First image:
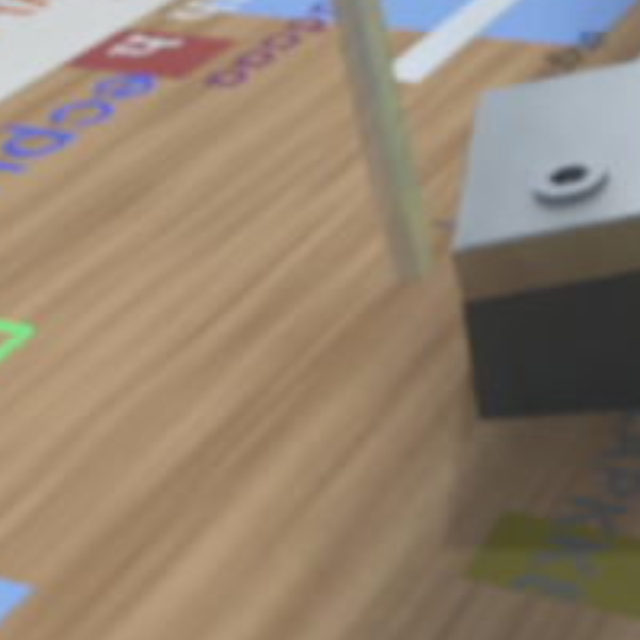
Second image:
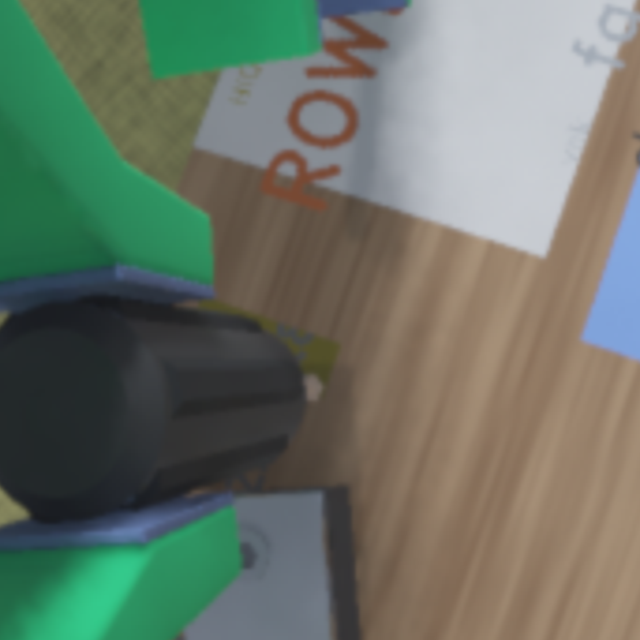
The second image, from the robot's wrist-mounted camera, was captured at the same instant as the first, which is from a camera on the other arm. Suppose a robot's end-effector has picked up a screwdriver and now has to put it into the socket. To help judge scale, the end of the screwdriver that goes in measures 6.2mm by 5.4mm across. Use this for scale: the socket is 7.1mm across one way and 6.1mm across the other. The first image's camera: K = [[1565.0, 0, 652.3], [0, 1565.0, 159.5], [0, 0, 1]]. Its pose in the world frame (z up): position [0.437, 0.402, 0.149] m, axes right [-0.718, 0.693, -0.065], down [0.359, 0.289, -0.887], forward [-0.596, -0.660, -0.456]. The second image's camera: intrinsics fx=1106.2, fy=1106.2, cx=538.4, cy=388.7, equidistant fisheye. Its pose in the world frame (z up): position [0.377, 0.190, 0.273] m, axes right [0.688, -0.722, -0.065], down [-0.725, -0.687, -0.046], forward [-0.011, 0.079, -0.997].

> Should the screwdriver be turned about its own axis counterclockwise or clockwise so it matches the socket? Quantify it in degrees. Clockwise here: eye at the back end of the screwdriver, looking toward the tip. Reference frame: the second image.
Unclear from this view: somewhere between 15° clockwise and 18° counterclockwise. I'd look again from closer, or from another side.
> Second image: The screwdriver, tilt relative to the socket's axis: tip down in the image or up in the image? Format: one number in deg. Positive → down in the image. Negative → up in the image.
-4
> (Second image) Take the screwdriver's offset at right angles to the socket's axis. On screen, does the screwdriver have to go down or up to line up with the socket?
Down
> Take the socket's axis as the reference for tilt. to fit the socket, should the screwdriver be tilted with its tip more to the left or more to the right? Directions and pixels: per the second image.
left
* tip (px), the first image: (411, 273)
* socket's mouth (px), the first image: (568, 175)
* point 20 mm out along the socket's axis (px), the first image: (539, 59)
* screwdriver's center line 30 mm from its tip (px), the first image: (368, 64)
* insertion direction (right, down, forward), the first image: [0.20, 0.87, 0.45]
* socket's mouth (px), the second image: (242, 555)
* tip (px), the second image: (309, 388)
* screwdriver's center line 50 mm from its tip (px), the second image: (249, 393)
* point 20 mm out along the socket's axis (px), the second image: (223, 564)
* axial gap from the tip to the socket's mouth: 8.2 mm
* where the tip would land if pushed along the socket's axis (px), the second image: (314, 390)
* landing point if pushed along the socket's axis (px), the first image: (427, 323)
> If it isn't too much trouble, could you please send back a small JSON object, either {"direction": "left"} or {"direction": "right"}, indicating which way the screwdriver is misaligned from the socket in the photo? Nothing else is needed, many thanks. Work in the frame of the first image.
{"direction": "left"}
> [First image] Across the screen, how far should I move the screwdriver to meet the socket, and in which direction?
25.6 mm to the right
